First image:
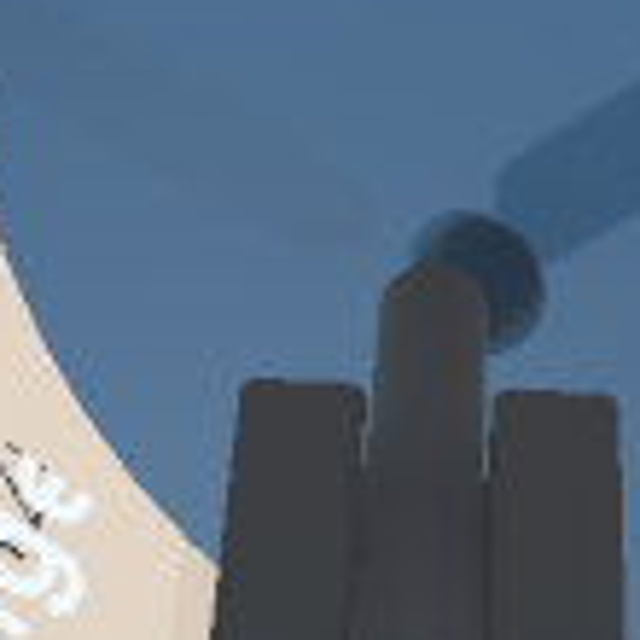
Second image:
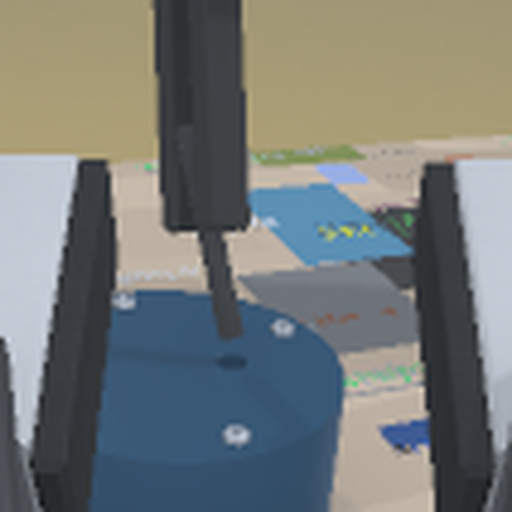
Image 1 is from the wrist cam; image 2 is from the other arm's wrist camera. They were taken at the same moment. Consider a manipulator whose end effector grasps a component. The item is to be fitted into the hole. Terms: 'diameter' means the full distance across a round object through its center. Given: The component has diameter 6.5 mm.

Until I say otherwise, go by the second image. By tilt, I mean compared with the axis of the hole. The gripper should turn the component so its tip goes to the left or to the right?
So the tip goes to the left.
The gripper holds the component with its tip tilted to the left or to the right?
The tip is tilted to the right.
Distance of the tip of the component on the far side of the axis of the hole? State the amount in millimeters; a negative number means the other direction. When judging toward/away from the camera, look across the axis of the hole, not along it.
-0.3
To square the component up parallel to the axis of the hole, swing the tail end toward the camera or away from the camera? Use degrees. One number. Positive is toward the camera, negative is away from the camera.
14
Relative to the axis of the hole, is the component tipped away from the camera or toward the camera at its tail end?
Away
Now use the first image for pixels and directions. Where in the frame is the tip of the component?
(432, 313)
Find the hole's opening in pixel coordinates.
(473, 283)
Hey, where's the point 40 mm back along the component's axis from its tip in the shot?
(419, 593)
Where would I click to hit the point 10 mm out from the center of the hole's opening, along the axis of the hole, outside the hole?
(413, 334)
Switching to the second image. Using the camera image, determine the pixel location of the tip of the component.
(231, 335)
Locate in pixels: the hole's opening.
(231, 360)
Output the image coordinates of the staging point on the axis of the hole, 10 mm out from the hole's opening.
(233, 325)
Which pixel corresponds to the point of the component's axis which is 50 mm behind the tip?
(191, 140)
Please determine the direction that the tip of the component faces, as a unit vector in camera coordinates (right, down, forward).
[0.19, 0.95, 0.23]
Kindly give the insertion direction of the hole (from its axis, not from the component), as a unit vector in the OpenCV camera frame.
[-0.07, 0.89, 0.45]
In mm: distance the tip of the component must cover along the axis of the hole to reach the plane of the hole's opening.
7.2 mm
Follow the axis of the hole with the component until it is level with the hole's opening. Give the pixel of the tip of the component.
(229, 360)
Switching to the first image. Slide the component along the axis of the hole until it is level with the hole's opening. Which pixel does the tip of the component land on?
(475, 277)
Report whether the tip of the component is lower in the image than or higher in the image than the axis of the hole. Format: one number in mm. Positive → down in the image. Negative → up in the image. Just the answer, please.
-0.4
